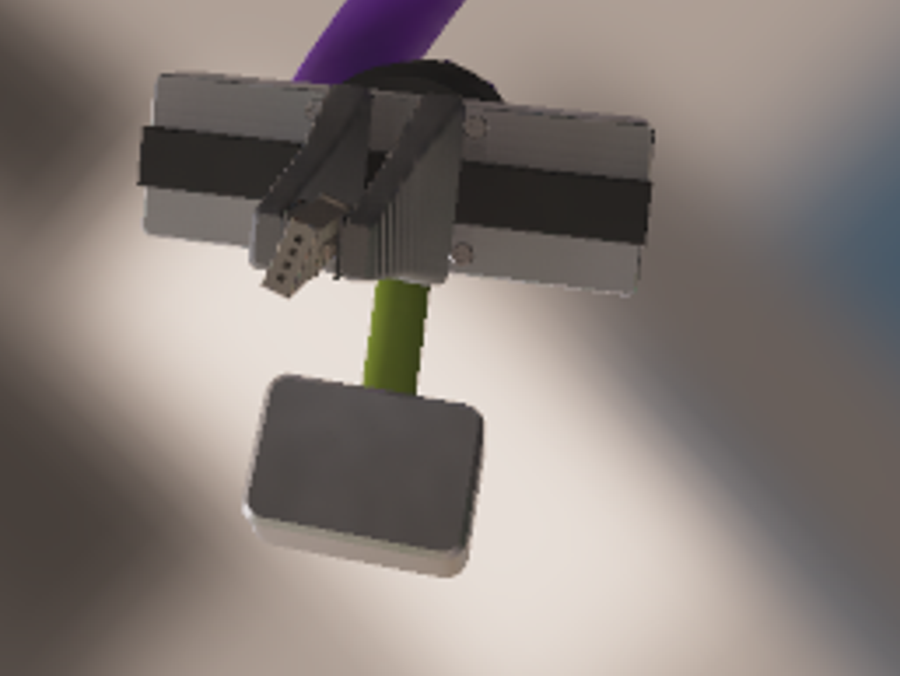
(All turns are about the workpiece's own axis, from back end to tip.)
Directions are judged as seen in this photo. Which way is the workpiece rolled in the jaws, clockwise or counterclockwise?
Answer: Clockwise
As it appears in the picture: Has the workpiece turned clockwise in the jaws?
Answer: Yes
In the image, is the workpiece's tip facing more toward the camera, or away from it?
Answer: Toward
